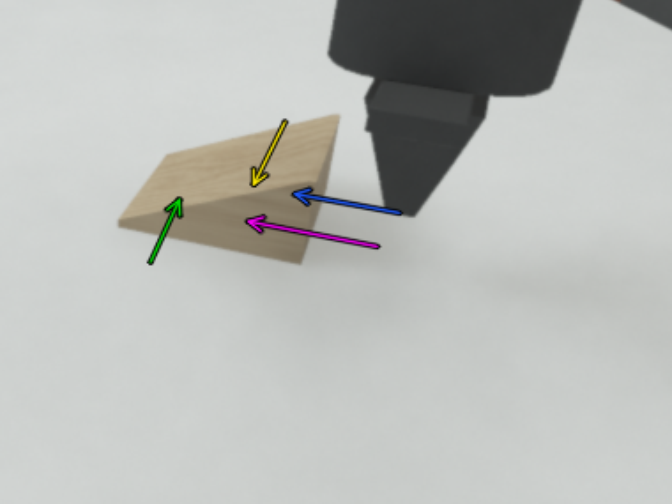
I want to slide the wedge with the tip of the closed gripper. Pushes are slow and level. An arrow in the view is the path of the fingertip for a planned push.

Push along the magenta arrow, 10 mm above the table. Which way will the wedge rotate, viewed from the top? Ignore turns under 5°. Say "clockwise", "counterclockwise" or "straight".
clockwise
